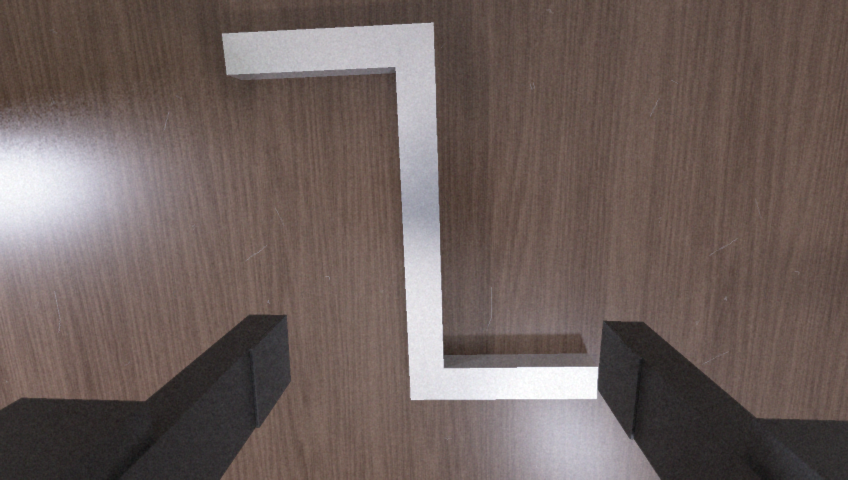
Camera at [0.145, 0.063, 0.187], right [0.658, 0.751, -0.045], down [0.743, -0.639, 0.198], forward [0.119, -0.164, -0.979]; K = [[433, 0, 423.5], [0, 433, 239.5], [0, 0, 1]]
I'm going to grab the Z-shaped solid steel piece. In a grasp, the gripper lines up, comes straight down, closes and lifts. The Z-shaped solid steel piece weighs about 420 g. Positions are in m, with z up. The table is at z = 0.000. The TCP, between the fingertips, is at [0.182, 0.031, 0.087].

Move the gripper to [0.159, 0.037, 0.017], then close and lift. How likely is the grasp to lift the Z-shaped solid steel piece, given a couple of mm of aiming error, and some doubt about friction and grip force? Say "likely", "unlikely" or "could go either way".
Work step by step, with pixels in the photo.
Open fingertips: [321, 222] and [515, 224]
Their height above the table: 0.017 m
Way in: clear.
Between the pads: nothing. They close 0.005 m short of it.
Answer: unlikely

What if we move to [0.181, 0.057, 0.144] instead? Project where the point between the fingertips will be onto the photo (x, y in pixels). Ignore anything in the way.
[617, 444]

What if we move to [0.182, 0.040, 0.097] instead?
[472, 347]
